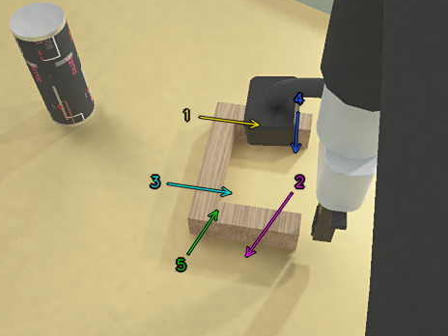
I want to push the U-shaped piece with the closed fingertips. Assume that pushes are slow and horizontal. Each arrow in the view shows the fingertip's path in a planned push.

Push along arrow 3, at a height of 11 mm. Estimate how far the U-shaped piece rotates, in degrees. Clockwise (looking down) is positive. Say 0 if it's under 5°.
-18
